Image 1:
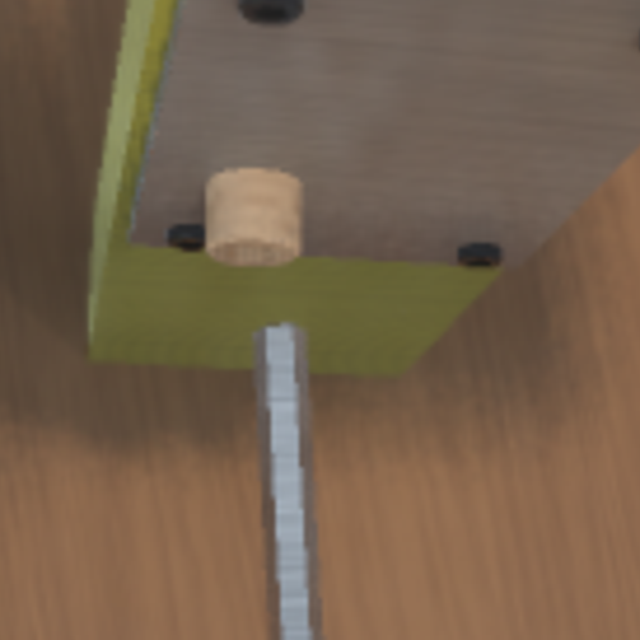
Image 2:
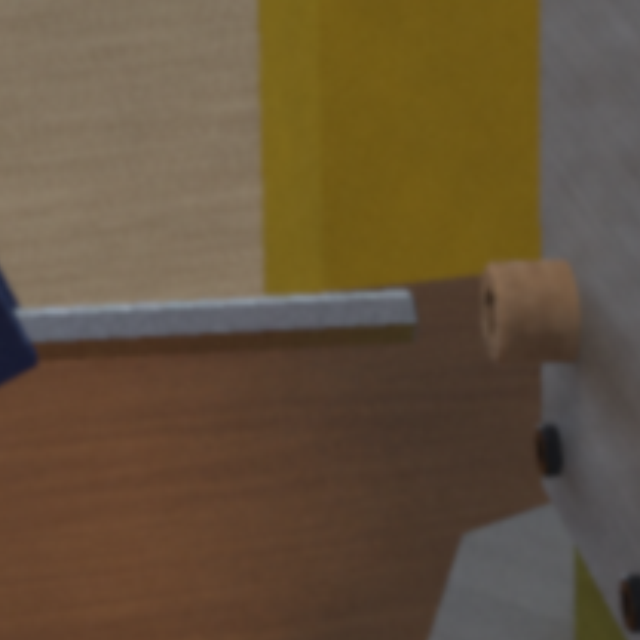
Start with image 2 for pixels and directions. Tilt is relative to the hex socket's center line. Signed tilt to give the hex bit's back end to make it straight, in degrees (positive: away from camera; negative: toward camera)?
+4°
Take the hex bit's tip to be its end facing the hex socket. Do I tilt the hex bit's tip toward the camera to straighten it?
Yes.
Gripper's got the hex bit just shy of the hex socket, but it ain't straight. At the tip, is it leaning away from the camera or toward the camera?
Away
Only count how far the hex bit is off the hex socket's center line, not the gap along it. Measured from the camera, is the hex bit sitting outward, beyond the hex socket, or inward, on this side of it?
Inward
